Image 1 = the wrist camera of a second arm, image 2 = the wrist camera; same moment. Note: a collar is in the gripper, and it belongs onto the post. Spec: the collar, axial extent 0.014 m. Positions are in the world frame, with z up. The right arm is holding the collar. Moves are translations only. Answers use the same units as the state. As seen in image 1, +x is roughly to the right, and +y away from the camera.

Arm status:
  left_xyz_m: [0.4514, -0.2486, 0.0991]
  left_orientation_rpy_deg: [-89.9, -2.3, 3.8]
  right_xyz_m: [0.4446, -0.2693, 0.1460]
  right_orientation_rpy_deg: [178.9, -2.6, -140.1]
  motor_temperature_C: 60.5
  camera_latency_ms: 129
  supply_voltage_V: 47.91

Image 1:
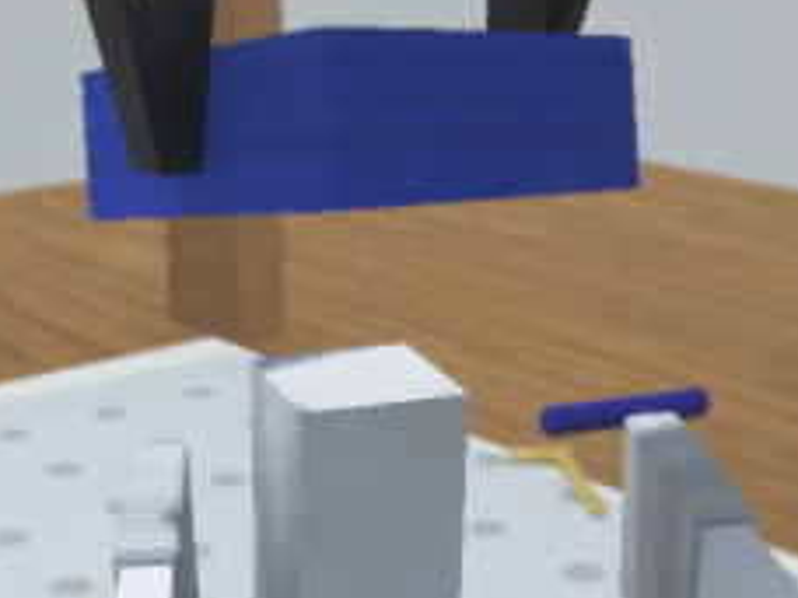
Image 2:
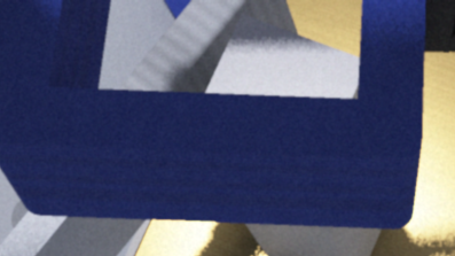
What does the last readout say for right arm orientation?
[178.9, -2.6, -140.1]

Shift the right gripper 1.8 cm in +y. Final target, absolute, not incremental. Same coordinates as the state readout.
[0.4446, -0.2513, 0.1460]
